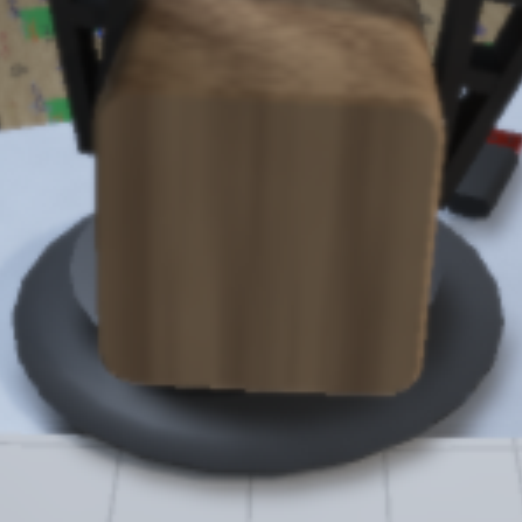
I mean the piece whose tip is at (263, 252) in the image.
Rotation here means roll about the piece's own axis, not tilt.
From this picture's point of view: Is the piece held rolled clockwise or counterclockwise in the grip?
counterclockwise
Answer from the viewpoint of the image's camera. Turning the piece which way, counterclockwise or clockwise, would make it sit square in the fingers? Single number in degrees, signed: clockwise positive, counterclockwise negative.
7
